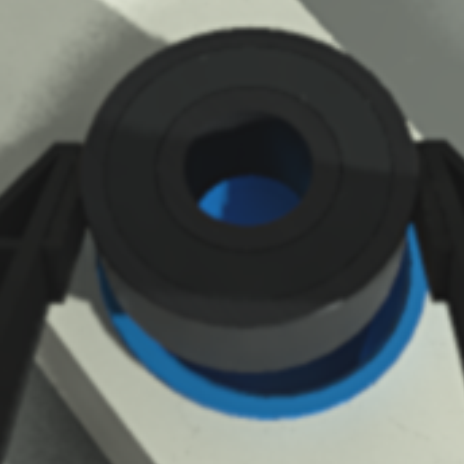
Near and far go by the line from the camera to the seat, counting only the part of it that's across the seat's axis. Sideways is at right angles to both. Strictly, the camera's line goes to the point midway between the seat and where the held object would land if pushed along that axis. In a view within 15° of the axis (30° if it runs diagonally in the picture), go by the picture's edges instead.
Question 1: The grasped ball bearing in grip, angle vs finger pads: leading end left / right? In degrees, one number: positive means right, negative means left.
0
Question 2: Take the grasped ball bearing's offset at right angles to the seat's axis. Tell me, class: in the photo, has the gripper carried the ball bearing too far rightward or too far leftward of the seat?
It has carried it too far leftward.
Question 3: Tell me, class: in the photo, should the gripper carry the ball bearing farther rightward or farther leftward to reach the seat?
It should carry it farther rightward.
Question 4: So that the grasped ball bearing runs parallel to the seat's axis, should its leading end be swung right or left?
left
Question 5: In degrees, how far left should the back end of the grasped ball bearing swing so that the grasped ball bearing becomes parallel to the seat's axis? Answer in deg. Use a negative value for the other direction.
-11
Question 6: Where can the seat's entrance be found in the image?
(267, 252)
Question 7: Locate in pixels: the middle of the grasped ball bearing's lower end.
(251, 227)
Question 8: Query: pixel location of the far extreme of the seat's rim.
(322, 140)
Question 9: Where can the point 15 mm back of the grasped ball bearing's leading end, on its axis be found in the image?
(248, 179)
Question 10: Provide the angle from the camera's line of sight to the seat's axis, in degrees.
23 degrees
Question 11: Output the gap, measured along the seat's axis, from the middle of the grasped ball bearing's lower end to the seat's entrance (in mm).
9.4 mm
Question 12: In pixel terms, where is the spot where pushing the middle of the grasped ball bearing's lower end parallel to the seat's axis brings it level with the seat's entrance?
(239, 250)
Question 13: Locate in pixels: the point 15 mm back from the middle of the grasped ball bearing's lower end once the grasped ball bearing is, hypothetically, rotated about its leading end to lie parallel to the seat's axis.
(271, 183)
